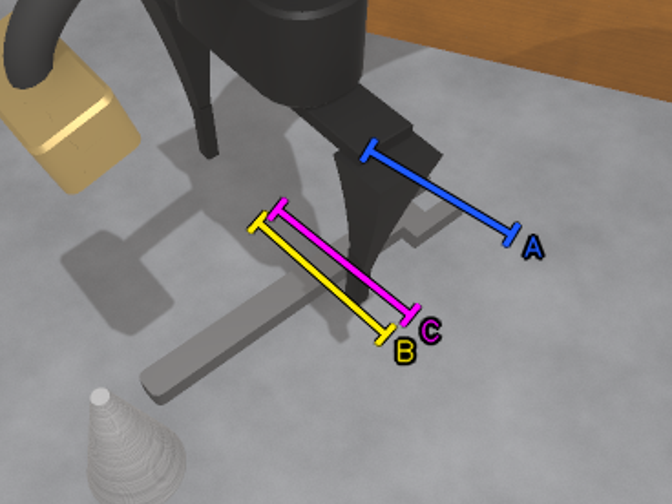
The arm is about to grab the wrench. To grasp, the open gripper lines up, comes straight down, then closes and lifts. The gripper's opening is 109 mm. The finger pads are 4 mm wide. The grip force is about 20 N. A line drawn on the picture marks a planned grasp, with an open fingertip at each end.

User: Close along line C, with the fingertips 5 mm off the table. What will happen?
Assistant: It's held firmly, and lifts cleanly.
